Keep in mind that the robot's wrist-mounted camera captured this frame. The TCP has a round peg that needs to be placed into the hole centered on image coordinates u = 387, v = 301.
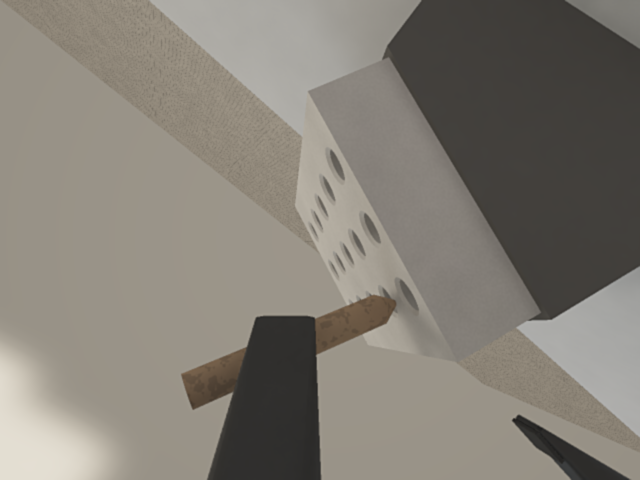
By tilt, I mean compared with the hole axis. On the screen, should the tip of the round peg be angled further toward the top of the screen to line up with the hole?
Yes

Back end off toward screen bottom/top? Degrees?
Toward screen top, 4.9°

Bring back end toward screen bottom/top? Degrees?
Toward screen bottom, 4.9°

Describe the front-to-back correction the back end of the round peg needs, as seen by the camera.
Leaning away from the camera

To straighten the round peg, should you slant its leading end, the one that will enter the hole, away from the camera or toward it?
toward

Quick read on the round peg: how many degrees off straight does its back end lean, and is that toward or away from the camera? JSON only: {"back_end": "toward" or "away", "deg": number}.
{"back_end": "toward", "deg": 11.4}

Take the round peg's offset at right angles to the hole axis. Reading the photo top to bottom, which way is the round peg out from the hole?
Toward the bottom

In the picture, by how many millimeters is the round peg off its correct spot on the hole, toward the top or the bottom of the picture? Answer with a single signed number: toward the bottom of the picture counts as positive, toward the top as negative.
+1.6 mm

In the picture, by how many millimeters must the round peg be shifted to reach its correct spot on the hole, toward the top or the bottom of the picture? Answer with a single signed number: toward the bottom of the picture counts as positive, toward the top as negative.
-1.6 mm

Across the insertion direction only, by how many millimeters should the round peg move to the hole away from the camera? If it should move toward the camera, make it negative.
+9.2 mm
